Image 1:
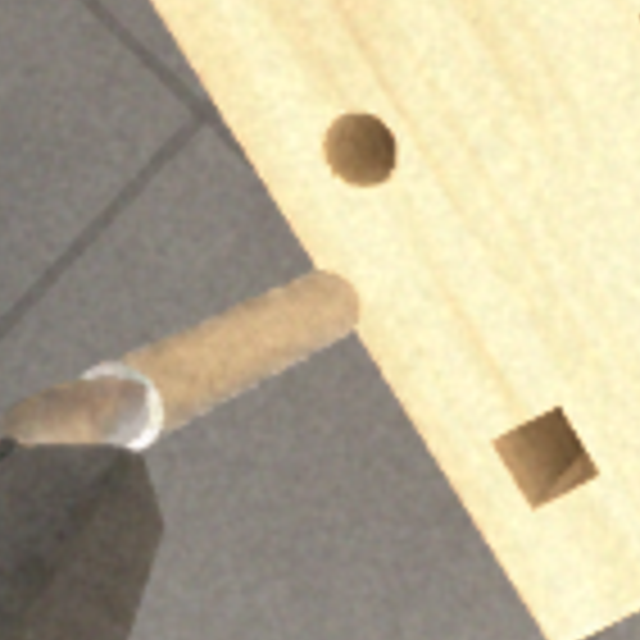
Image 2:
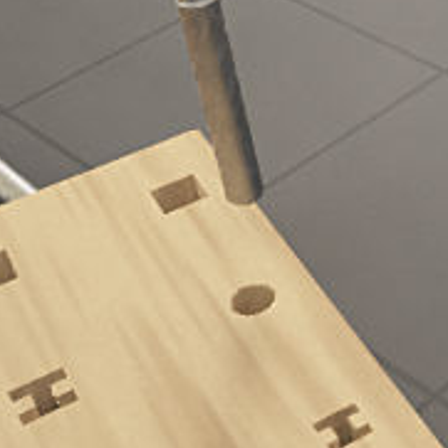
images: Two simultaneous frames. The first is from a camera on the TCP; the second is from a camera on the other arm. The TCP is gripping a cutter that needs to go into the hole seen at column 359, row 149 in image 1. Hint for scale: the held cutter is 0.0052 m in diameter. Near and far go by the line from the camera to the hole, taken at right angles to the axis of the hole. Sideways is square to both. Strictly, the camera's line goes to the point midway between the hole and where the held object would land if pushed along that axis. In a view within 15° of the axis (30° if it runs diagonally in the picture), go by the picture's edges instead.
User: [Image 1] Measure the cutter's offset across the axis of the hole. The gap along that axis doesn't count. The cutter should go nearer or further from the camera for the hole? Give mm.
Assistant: Nearer, 4 mm.

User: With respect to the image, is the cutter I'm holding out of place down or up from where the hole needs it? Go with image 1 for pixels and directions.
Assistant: down
